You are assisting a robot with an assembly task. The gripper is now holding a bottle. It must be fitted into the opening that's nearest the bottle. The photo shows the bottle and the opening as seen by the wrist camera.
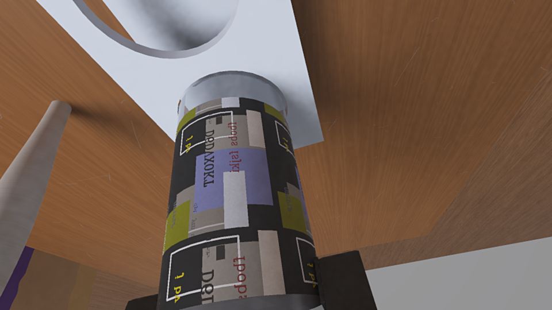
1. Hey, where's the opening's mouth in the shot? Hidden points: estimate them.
(234, 116)
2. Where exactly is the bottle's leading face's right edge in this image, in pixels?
(280, 112)
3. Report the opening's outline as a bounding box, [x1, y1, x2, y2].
[177, 70, 287, 149]
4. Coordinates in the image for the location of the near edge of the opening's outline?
(231, 70)
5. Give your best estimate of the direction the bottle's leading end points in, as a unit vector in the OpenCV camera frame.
[-0.12, -0.80, 0.59]
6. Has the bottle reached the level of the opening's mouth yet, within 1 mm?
yes
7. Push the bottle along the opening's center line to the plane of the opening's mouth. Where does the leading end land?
(233, 114)
